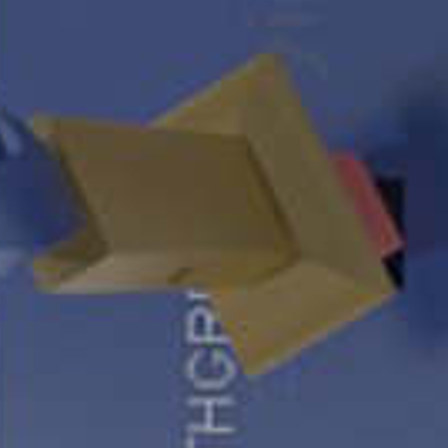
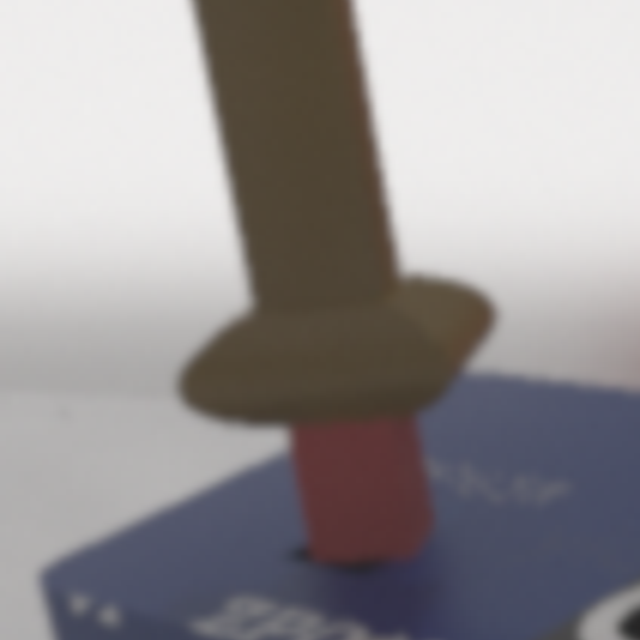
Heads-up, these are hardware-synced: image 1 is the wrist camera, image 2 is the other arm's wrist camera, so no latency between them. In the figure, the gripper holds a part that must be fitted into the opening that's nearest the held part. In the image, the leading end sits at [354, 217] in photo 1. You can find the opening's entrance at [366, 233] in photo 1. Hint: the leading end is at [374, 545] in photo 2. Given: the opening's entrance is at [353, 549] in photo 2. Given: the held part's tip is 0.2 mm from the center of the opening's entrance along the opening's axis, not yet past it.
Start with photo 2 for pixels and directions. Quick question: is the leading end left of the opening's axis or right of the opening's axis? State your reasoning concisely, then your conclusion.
Leading end at [374, 545], opening at [353, 549]
Gap along the axis ≈ 0.2 mm
Pushed straight in, it lands at [375, 546]
Its miss has a component of 21.5 px right
Scale that way ≈ 12.16 px/mm
Offset = 21.5 / 12.16 = 1.8 mm
=> right

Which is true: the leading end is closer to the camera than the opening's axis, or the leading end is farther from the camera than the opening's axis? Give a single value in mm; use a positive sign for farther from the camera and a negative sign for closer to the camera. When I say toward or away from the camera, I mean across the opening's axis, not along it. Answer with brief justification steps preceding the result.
Photo 2: leading end at [374, 545], opening at [353, 549]
Photo 1: leading end at [354, 217], opening at [366, 233]
Let g be the gap along the axis, d the offset away from photo 2's camera, and s the offset to the right in photo 2
s ≈ 1.8 mm
In photo 2 it looks 0.0 mm out along the axis: 0.93 g + 0.36 d = 0.0
In photo 1 it looks -1.3 mm across the axis (down is positive): 0.78 d - 0.62 s = -1.3
Solving: g = 0.1 mm, d = -0.2 mm
=> -0.2

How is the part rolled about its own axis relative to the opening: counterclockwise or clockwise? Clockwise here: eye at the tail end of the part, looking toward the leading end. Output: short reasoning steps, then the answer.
Across its leading end, its midline runs from [326, 547] to [424, 542]
Matched to the opening, that would run from [339, 537] to [411, 552]
So it's rolled about 28° counterclockwise
=> counterclockwise

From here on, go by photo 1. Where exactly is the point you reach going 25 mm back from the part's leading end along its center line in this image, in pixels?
[211, 211]

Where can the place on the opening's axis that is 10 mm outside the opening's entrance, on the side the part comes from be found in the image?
[314, 231]

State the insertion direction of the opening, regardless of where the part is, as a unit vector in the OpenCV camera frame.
[0.30, 0.00, 0.95]

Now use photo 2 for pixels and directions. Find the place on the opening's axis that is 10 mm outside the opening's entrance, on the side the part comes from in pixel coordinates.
[332, 436]

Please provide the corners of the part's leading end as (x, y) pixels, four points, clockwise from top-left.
[337, 533], [433, 528], [413, 557], [315, 562]

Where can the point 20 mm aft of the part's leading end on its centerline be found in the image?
[331, 312]

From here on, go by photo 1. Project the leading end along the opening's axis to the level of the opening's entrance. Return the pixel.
[355, 217]

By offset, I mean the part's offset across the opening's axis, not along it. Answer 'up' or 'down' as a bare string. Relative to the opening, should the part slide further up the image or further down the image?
down

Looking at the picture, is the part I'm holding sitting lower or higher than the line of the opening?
higher
